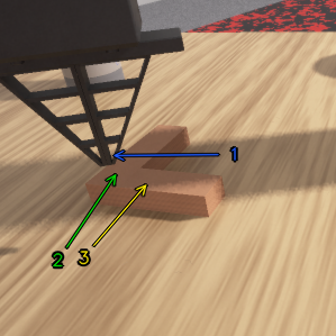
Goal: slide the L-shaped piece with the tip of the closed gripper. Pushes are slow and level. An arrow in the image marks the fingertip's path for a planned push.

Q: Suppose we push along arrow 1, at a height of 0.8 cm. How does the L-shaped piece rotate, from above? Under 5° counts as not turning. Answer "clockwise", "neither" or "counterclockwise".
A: counterclockwise
